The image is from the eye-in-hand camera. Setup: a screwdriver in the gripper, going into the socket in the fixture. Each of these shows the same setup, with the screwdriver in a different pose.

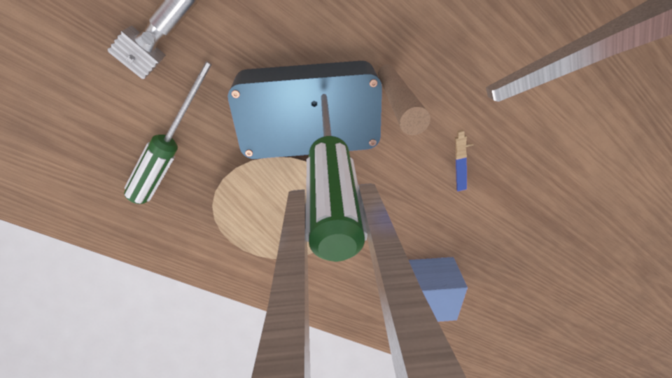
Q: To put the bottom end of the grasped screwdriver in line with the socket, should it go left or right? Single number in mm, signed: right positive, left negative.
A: -6.4
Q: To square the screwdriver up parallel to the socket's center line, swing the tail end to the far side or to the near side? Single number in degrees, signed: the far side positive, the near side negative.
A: +1
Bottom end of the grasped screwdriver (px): [324, 96]
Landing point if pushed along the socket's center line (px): [323, 92]
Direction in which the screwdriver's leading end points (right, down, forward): [-0.06, -0.58, 0.81]
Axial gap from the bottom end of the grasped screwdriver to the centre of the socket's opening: 7.1 mm

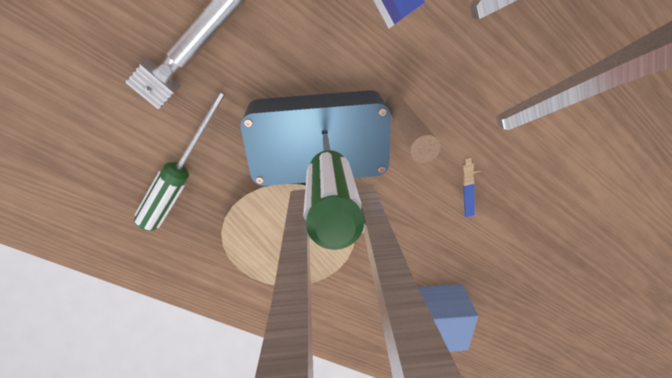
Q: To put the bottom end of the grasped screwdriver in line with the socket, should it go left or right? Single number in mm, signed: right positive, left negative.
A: 0.0
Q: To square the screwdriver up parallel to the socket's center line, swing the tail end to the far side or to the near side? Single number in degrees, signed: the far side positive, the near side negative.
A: +11
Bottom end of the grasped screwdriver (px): [325, 136]
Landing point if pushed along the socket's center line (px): [324, 133]
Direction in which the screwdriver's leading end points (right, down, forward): [-0.05, -0.36, 0.93]
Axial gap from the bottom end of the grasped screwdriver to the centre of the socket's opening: 3.9 mm

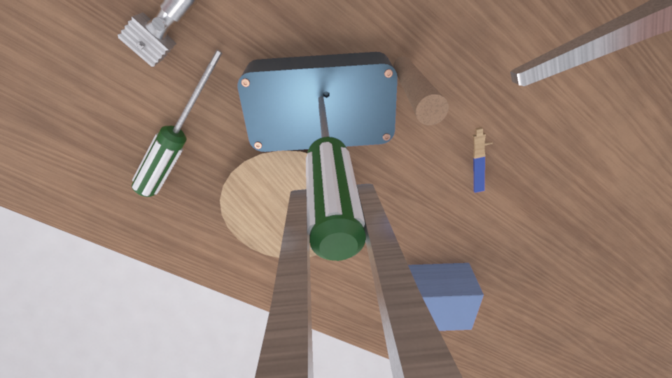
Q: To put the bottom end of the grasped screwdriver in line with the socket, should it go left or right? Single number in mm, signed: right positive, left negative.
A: +3.4
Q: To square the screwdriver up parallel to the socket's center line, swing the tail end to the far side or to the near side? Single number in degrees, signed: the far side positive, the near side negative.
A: 0
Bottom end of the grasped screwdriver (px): [320, 98]
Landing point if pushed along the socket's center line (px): [320, 97]
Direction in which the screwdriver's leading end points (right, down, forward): [-0.08, -0.57, 0.82]
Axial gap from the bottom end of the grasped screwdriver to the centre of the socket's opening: 2.0 mm

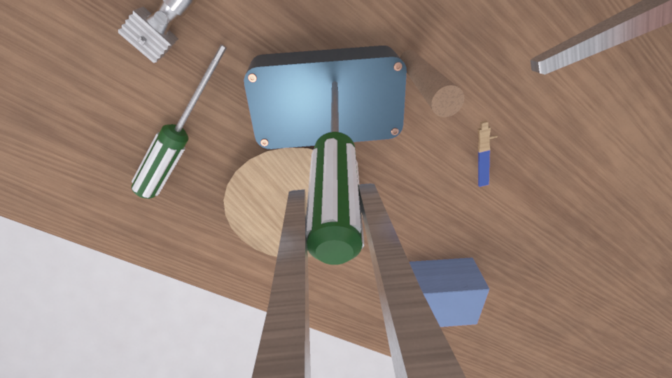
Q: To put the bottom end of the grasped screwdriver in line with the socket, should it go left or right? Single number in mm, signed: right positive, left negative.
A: -0.7
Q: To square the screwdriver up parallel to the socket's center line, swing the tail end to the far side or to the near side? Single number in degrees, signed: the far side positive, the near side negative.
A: -4
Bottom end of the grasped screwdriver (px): [334, 84]
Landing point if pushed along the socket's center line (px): [334, 83]
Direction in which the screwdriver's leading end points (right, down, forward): [0.00, -0.64, 0.77]
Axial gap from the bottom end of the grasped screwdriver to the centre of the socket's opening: 0.3 mm

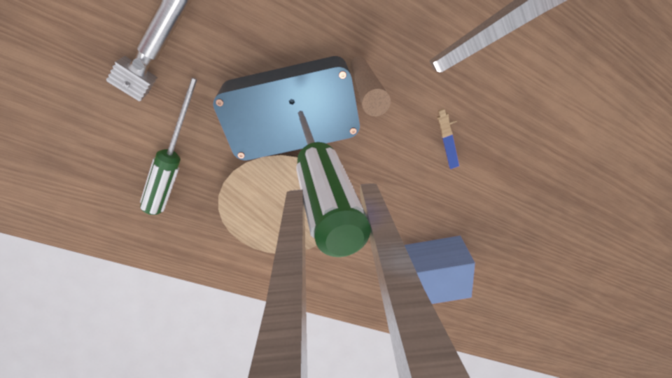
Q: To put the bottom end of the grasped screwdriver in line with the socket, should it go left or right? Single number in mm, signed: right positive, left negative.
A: -5.9
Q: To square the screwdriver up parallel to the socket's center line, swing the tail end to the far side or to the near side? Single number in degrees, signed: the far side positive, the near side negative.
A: +5
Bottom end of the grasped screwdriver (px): [300, 113]
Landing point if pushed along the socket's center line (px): [300, 97]
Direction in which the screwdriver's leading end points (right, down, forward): [-0.19, -0.49, 0.85]
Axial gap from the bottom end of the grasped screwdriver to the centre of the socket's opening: 28.2 mm

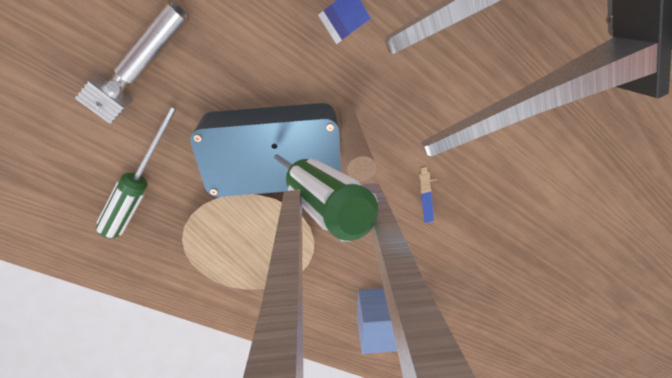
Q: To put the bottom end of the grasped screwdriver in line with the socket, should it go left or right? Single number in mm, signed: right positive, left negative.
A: -2.3
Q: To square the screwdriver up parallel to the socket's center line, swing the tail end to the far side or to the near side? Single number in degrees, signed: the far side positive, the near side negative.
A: +23
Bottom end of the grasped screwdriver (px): [276, 157]
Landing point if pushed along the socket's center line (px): [277, 147]
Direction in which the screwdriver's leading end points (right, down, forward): [-0.34, -0.22, 0.91]
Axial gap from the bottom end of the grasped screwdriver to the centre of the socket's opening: 12.3 mm

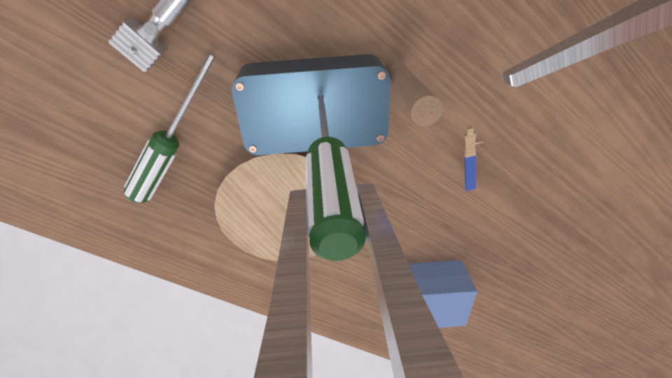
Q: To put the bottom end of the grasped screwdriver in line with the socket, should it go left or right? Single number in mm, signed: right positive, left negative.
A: 0.0
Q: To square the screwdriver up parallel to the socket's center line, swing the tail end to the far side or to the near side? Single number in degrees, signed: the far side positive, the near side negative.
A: 0
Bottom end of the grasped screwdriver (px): [320, 98]
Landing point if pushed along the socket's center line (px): [320, 97]
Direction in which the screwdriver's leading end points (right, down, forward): [-0.08, -0.57, 0.82]
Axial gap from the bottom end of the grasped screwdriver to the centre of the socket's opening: 2.8 mm

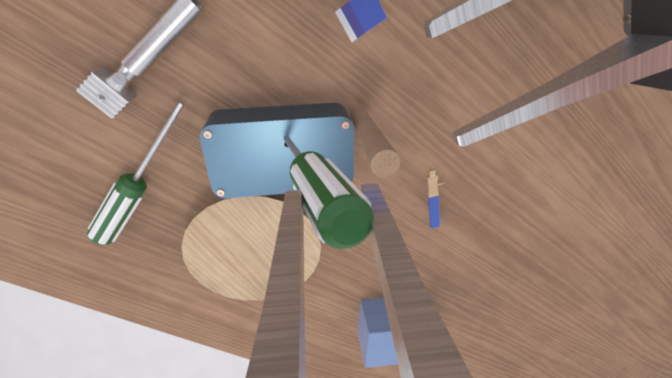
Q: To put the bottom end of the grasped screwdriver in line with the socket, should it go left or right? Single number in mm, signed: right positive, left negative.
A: +0.6
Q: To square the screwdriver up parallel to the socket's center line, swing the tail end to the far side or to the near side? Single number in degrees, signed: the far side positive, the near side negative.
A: +10
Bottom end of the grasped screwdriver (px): [286, 138]
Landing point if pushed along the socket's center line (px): [286, 137]
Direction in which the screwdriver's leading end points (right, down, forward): [-0.28, -0.34, 0.90]
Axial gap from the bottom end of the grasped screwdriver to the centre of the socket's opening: 0.7 mm
